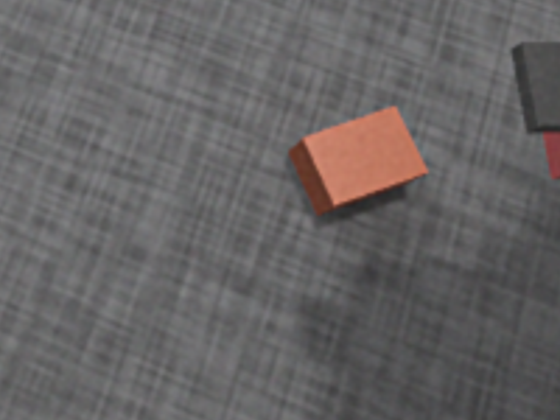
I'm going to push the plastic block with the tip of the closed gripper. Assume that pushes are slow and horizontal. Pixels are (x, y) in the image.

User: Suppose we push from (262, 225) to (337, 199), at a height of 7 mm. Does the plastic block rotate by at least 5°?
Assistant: Yes
